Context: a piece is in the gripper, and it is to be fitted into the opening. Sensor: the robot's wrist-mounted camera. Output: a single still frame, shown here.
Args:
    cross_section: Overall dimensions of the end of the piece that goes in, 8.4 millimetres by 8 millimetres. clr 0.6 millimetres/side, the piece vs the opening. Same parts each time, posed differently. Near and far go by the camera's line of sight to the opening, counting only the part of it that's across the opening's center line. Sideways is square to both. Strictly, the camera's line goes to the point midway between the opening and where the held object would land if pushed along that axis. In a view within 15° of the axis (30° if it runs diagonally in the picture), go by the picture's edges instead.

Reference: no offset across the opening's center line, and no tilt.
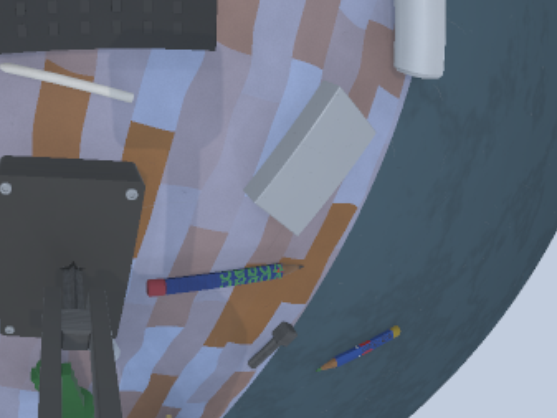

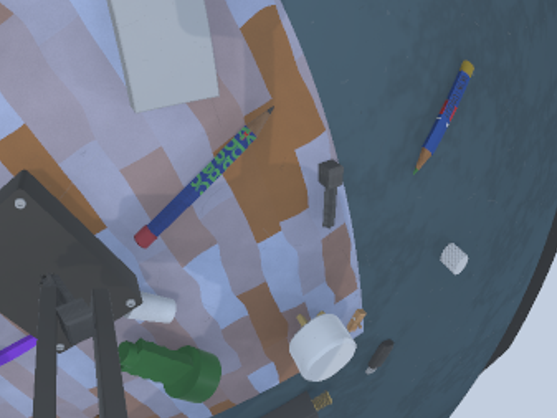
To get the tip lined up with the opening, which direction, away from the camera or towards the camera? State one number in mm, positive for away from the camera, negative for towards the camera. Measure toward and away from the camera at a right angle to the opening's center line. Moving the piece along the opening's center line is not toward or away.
12.2
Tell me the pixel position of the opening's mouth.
(48, 281)
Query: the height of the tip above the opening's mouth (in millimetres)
13.7 mm

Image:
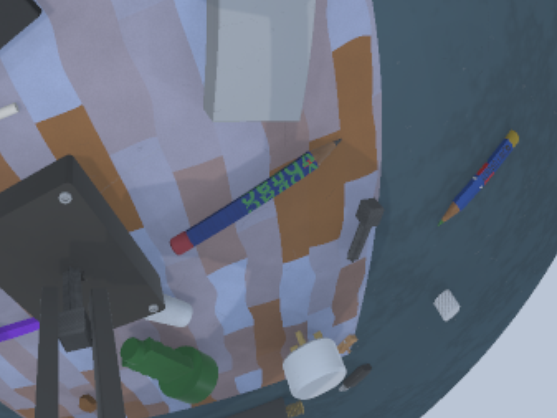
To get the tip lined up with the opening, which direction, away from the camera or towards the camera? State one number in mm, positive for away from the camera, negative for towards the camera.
4.1
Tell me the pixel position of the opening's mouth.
(75, 278)
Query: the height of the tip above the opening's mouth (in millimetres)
0.7 mm

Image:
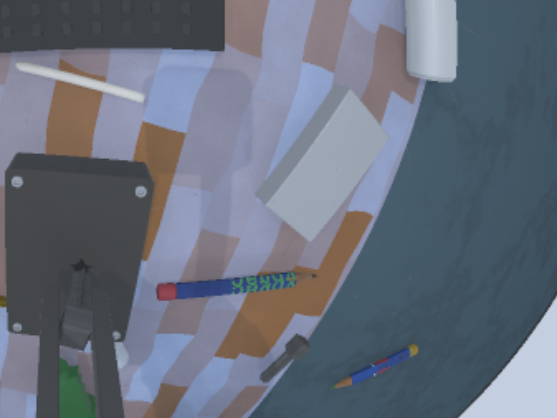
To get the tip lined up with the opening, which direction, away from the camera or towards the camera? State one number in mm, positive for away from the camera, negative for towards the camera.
-1.7
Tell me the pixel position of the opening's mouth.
(81, 268)
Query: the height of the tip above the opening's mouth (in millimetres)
2.7 mm

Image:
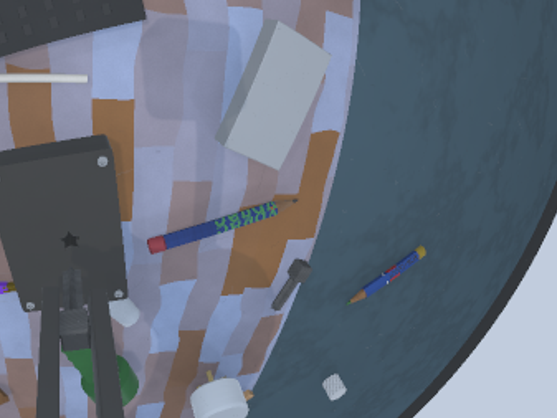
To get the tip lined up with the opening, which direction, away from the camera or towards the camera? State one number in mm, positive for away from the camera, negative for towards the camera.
0.0
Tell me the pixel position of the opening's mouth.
(70, 240)
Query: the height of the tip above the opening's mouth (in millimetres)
26.9 mm

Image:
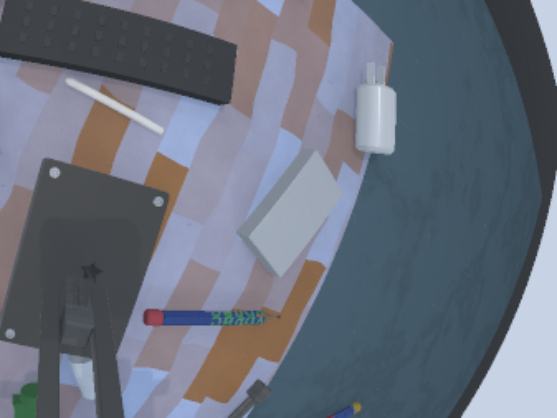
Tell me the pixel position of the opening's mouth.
(91, 272)
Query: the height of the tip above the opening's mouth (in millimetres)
6.4 mm

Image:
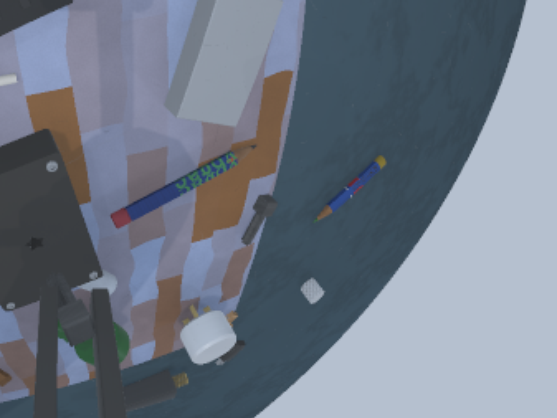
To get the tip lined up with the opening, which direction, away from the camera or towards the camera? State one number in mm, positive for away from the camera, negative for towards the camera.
-0.7
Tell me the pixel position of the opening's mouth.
(35, 244)
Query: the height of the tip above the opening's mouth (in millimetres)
24.3 mm

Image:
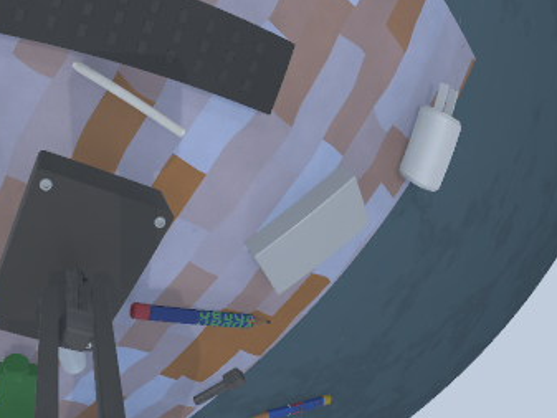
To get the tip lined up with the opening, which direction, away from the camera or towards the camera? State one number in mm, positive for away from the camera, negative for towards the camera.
4.3
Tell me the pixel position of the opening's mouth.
(77, 279)
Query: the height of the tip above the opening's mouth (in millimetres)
0.2 mm
